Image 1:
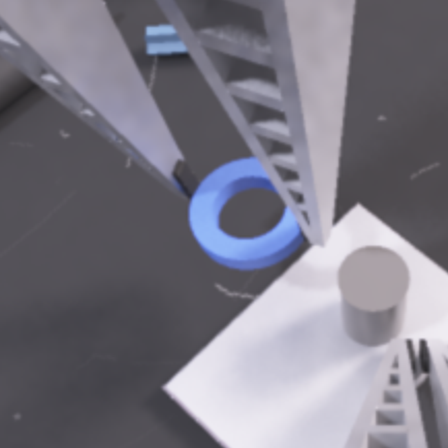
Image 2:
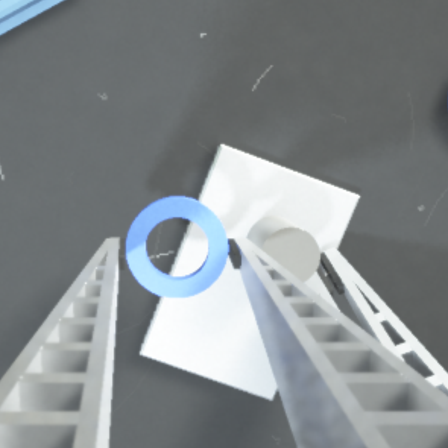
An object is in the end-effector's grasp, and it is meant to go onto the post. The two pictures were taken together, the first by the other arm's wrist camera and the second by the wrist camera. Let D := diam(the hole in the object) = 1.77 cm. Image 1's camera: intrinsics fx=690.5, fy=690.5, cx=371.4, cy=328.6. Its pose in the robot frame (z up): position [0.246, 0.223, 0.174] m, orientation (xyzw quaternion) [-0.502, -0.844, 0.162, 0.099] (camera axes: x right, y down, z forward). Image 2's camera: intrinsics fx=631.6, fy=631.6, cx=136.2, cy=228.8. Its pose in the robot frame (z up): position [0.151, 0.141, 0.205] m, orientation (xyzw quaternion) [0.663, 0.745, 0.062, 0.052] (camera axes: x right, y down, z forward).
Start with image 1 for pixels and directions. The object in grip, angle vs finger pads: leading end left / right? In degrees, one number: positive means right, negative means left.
+4

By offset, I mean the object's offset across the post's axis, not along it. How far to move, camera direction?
20 mm toward the camera.

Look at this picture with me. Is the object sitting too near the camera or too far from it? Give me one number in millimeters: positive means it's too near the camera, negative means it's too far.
-20 mm

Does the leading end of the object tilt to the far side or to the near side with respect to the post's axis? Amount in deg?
Near side, 2 deg

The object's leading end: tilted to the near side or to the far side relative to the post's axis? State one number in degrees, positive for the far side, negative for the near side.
-2

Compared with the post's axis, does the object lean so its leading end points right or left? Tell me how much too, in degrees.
Right, 3 deg
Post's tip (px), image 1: (373, 277)
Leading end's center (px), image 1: (253, 218)
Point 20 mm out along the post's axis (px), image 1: (374, 235)
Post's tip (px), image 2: (290, 256)
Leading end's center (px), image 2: (176, 245)
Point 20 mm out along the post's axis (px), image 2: (309, 272)
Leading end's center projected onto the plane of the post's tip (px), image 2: (176, 245)
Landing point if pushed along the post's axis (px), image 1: (254, 220)

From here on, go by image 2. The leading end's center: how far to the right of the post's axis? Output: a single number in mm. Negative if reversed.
-33

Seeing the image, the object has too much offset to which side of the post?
The left

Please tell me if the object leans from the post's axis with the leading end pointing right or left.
Right
